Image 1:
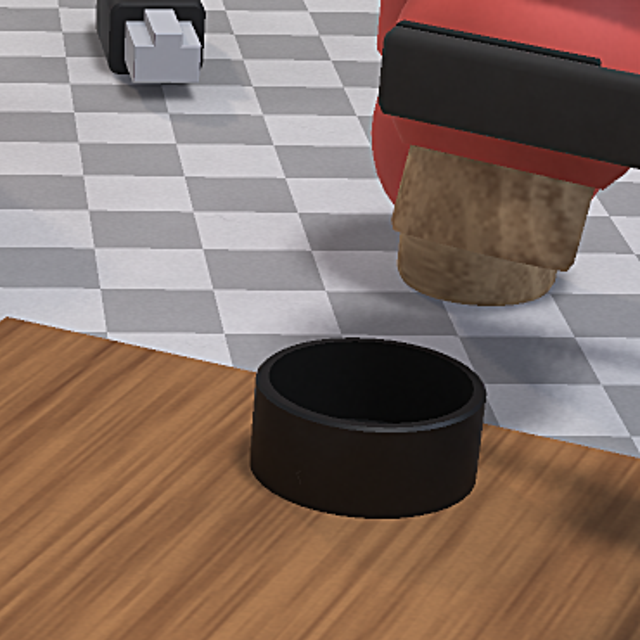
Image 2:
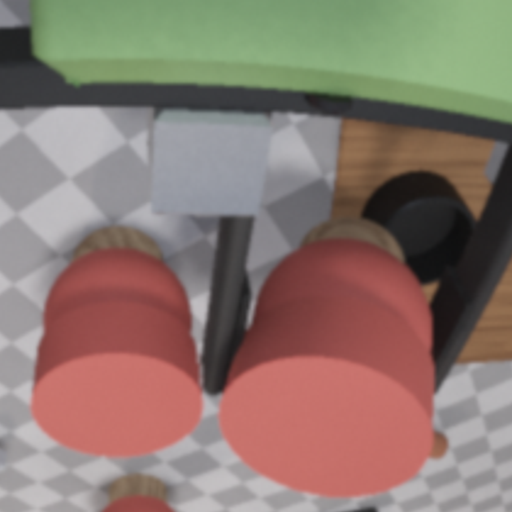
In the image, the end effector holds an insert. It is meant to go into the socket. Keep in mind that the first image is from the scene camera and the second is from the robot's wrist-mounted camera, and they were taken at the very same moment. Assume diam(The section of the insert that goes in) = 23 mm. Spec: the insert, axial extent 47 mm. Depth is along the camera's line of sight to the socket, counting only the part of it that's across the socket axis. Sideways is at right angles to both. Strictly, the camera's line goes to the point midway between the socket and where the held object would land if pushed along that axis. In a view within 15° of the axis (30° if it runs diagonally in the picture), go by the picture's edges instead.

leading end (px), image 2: [350, 261]
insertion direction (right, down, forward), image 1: [-0.02, 0.87, 0.49]
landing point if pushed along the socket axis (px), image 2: [339, 232]
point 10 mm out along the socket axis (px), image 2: [442, 273]
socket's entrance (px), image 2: [427, 245]
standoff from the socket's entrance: 10 mm
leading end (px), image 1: [479, 250]
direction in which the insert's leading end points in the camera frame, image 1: [-0.22, 0.95, 0.21]
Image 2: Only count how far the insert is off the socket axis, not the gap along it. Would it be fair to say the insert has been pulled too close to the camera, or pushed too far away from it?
pulled
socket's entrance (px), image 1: [370, 380]
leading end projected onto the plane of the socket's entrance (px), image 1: [470, 325]
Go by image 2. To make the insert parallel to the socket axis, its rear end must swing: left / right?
right
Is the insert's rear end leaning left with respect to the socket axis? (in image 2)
yes
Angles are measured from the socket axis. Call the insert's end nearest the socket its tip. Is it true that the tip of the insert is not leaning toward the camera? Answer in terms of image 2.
Yes
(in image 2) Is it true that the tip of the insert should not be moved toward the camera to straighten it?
No
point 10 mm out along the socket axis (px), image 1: [378, 302]
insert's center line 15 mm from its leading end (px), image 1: [512, 129]
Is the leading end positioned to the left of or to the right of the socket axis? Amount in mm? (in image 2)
17 mm left
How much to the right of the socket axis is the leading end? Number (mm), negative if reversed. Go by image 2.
-17
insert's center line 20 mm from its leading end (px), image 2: [342, 323]
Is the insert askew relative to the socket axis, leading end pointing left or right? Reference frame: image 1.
left
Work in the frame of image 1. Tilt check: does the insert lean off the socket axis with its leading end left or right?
left
